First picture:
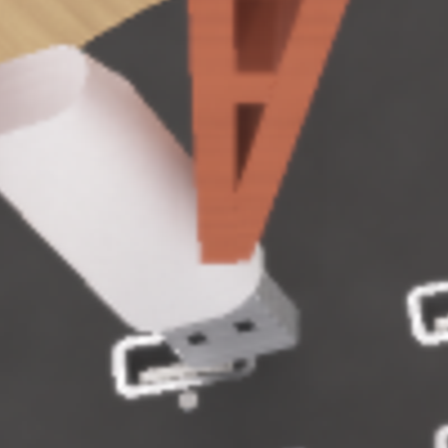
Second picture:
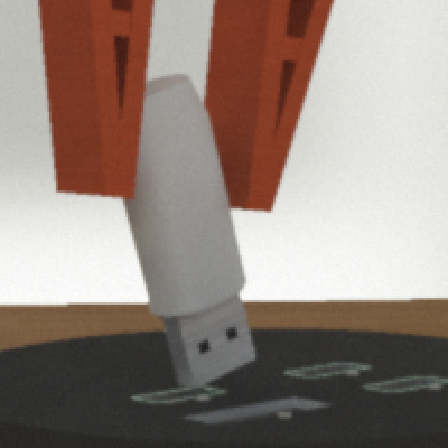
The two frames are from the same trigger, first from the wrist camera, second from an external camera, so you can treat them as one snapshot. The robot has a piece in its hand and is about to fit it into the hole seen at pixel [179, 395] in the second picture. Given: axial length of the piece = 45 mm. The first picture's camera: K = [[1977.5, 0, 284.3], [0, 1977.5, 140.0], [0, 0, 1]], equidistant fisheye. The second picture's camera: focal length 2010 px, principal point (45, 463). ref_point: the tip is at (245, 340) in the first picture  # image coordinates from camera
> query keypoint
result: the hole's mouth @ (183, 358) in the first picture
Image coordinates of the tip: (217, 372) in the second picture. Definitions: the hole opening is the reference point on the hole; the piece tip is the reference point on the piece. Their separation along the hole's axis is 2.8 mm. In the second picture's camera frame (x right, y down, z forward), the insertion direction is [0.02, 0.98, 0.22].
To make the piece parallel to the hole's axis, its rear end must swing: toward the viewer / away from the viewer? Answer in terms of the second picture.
away
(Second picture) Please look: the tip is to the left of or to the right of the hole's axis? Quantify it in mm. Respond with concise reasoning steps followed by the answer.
Tip at (217, 372), hole at (179, 395)
Gap along the axis ≈ 2.8 mm
Pushed straight in, it lands at (217, 390)
Its miss has a component of 38.3 px to the right
Scale that way ≈ 6.61 px/mm
Offset = 38.3 / 6.61 = 5.8 mm
Final answer: 5.8 mm right
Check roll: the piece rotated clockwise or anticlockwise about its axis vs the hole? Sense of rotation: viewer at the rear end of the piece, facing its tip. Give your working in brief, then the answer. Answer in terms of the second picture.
Across its tip, its midline runs from (186, 387) to (248, 357)
Matched to the hole, that would run from (189, 388) to (245, 356)
So it's rolled about 7° clockwise
Final answer: clockwise
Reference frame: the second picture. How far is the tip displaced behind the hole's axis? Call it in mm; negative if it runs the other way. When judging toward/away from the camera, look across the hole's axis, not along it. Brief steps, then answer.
The second picture: tip at (217, 372), hole at (179, 395)
The first picture: tip at (245, 340), hole at (183, 358)
Let g be the gap along the axis, d the offset away from the second picture's camera, and s the offset to the right in the second picture
s ≈ 5.8 mm
In the second picture it looks 3.4 mm out along the axis: 0.98 g + 0.18 d = 3.4
In the first picture it looks 6.6 mm across the axis (right is positive): 0.78 d + 0.63 s = 6.6
Solving: g = 2.8 mm, d = 3.8 mm
Final answer: 3.8
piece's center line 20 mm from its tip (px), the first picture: (155, 240)
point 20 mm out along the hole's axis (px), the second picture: (178, 262)
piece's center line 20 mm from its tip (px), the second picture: (187, 250)
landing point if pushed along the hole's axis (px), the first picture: (249, 355)
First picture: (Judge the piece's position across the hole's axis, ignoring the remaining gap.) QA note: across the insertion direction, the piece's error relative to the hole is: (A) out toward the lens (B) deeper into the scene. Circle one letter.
A
